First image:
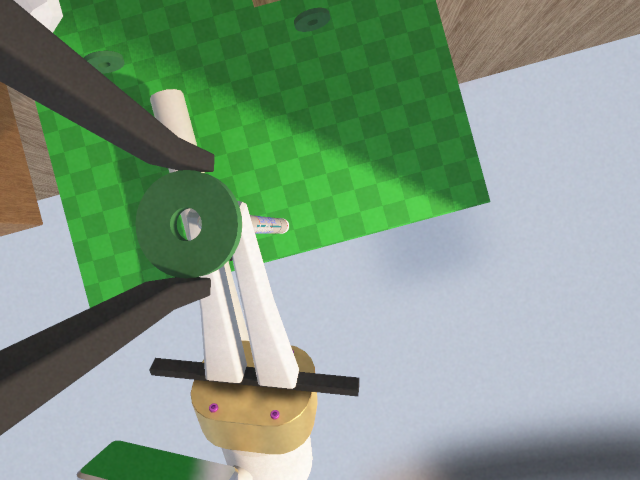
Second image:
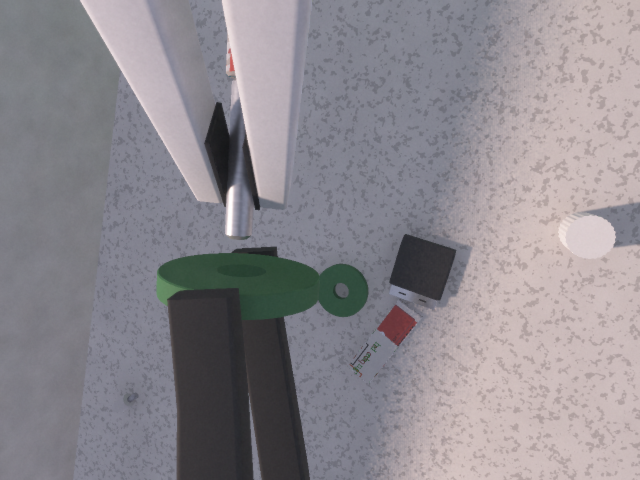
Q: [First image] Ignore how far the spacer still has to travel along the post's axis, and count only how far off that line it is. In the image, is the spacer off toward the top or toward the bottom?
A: Bottom

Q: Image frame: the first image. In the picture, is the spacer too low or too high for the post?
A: It's too low in the picture.

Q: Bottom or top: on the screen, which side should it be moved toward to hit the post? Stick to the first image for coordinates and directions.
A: top

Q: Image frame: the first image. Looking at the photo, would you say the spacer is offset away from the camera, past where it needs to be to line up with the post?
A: Yes

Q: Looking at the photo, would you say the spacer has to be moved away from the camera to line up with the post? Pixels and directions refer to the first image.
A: No

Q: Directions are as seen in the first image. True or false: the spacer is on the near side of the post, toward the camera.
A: False
